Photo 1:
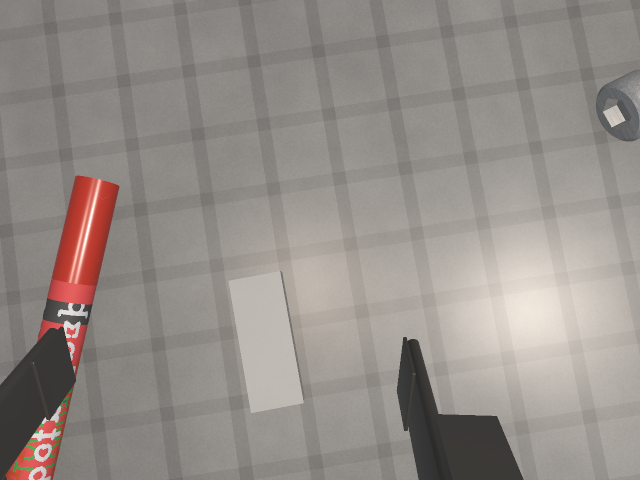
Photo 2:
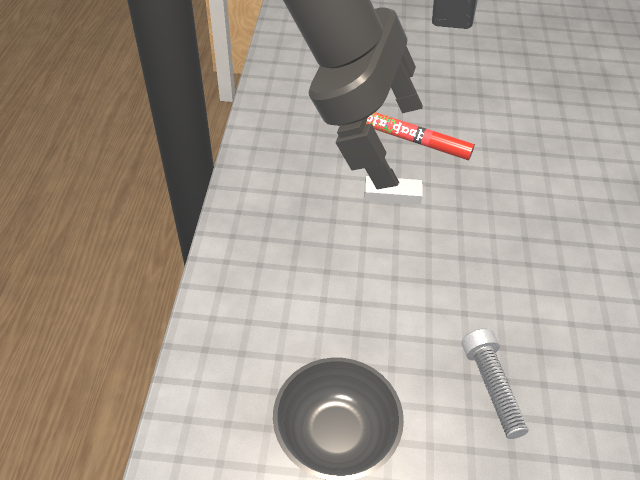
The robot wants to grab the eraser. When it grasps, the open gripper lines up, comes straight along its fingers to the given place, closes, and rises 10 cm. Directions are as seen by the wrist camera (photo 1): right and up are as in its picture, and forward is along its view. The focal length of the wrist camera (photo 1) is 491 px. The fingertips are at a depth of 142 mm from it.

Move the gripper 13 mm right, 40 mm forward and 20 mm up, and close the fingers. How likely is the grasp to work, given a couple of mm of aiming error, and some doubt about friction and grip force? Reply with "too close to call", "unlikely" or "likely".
too close to call

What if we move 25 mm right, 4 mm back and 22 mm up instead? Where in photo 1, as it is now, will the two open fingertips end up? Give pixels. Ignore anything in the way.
(153, 280) and (493, 290)

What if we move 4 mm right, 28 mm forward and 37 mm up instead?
(124, 228) and (398, 236)
